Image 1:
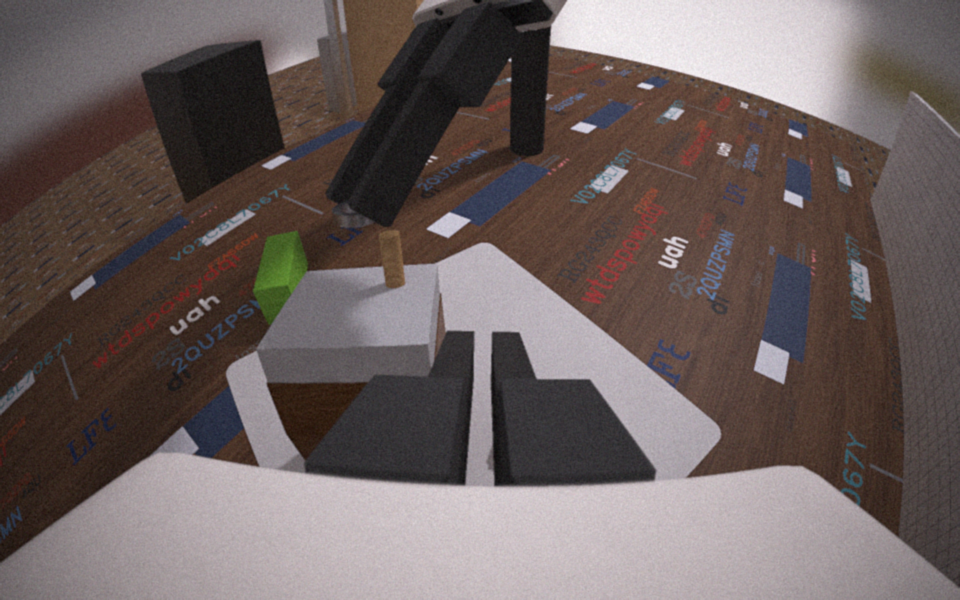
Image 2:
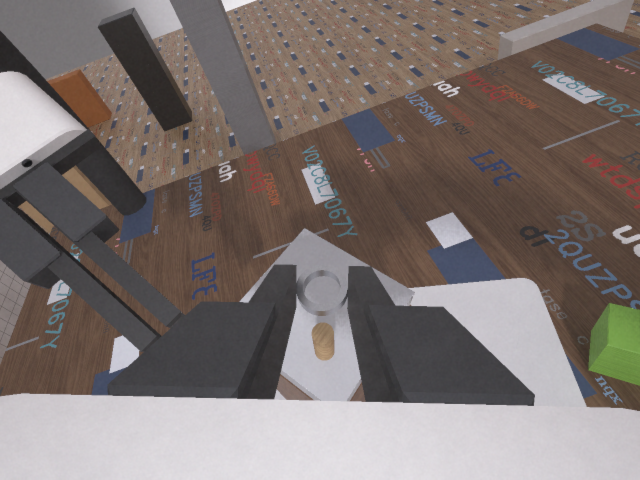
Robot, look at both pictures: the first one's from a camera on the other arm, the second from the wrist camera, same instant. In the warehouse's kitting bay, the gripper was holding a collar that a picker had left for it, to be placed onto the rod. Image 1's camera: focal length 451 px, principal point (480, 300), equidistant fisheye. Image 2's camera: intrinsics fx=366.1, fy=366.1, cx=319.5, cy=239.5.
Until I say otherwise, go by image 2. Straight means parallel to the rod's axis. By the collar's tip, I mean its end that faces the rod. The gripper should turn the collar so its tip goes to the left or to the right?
So the tip goes to the left.
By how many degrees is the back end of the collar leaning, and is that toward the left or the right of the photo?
3.0°, toward the left.
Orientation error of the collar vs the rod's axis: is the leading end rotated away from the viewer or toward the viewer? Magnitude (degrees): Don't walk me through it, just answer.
0.7° toward
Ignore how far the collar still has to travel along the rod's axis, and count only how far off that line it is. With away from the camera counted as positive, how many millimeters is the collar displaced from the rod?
15.1 mm
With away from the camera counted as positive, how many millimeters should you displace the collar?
-15.1 mm
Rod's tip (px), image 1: (389, 233)
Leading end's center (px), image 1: (357, 218)
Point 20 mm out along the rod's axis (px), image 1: (384, 195)
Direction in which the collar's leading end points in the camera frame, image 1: [0.01, 0.85, 0.53]
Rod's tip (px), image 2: (322, 333)
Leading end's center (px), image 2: (322, 292)
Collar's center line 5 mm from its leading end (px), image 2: (321, 287)
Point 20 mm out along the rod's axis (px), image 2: (321, 317)
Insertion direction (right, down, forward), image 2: [0.04, 0.54, 0.84]
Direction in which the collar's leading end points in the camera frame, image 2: [0.10, 0.55, 0.83]
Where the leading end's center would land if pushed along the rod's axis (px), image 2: (323, 302)
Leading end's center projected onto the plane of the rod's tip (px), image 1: (361, 241)
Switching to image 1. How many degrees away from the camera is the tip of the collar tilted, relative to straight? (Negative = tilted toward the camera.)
3.0°
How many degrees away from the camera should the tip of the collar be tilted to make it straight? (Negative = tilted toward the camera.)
-3.0°
